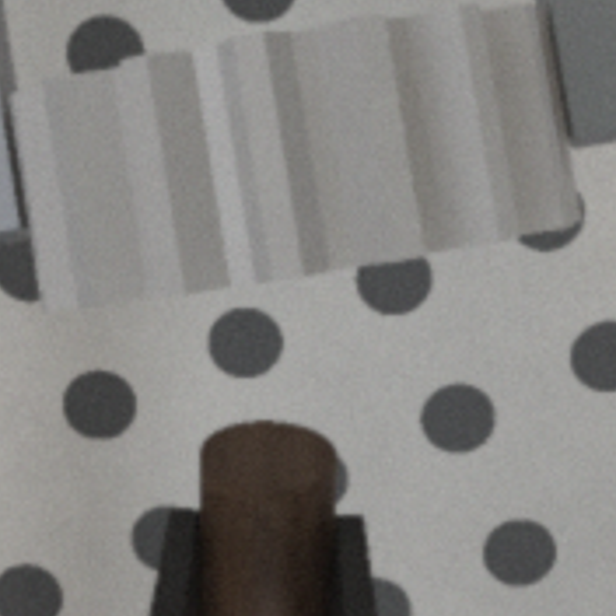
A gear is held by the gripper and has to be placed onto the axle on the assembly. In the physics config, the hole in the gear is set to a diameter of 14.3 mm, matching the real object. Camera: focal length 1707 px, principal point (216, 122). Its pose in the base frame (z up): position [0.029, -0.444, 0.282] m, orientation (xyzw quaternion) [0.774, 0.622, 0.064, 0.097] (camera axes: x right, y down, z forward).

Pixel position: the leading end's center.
(309, 265)

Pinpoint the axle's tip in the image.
(268, 453)

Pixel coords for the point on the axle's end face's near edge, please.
(266, 488)

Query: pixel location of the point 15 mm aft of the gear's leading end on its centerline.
(281, 99)

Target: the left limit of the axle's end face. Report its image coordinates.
(200, 450)

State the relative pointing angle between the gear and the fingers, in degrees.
0°

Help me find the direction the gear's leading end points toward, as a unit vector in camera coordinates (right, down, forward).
[0.16, 0.98, -0.06]

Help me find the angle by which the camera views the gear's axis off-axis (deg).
88°

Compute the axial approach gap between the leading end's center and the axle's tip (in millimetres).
21 mm

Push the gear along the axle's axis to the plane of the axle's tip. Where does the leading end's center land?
(301, 475)

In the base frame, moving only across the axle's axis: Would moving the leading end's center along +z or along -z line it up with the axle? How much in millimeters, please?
-z, 4 mm

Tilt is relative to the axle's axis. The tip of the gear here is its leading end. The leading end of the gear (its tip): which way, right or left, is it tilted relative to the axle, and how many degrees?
Right, 12°

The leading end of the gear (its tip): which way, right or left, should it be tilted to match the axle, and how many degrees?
Left, 12°

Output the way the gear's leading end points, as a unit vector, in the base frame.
[0.96, -0.04, 0.28]

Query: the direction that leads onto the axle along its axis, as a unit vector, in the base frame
[0.97, -0.24, -0.08]

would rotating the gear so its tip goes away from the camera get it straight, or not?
yes

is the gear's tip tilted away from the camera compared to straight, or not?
no

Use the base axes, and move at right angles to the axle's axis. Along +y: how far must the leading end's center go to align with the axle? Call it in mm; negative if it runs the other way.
-3

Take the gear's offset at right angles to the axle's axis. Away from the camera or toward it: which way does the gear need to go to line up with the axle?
away

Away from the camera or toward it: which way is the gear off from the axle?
toward
